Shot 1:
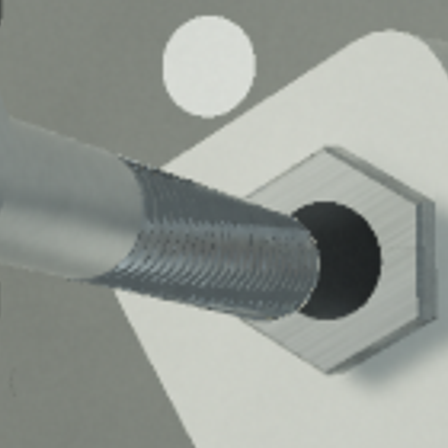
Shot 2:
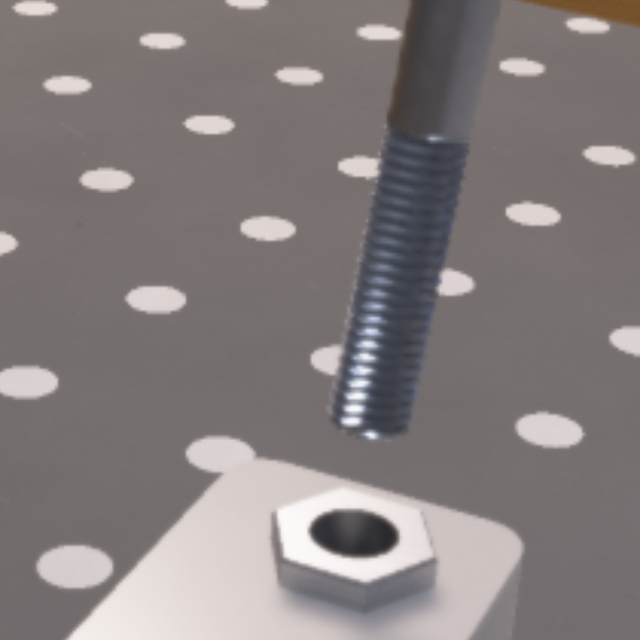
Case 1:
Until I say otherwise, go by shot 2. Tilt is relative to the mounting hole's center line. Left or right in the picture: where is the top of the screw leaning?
Right
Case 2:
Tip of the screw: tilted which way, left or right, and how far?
6° to the left
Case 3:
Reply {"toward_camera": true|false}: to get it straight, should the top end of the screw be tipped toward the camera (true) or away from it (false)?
{"toward_camera": true}
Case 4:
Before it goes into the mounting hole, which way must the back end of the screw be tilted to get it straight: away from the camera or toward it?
The back end must be tilted 5° toward the camera.
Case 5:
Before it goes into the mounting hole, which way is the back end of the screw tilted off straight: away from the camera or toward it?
The back end is tilted 5° away from the camera.
